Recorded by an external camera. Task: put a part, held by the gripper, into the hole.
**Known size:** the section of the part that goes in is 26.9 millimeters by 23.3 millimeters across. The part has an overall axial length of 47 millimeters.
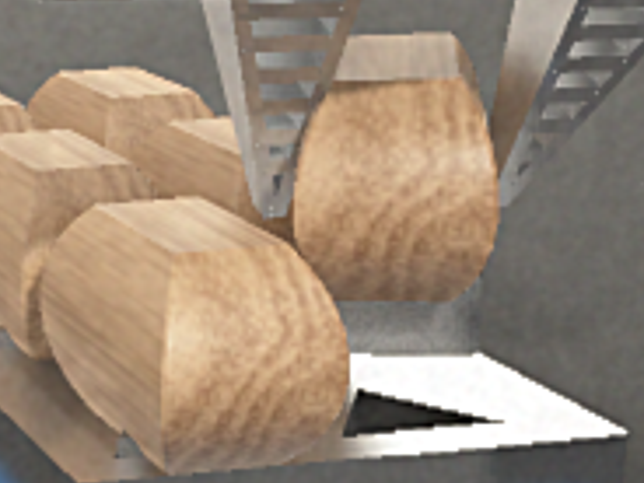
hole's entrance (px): [402, 415]
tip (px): [388, 341]
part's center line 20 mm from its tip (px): [391, 222]
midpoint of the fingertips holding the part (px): [380, 205]
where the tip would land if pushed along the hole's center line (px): [385, 405]
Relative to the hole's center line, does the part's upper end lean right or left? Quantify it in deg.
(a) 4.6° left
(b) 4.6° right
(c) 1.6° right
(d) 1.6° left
d
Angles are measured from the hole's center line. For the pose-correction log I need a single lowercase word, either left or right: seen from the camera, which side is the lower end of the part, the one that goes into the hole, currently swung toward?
right
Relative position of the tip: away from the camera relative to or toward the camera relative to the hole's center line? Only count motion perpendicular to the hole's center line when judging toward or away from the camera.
away
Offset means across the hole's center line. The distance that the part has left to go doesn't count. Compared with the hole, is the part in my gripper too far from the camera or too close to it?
It's too far from the camera.
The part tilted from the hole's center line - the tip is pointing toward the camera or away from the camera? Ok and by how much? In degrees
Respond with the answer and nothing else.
2.5° away
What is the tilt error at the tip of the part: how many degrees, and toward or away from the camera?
2.5° away from the camera
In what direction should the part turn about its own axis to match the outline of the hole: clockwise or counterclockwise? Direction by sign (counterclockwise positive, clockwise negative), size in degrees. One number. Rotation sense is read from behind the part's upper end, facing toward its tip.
25.1
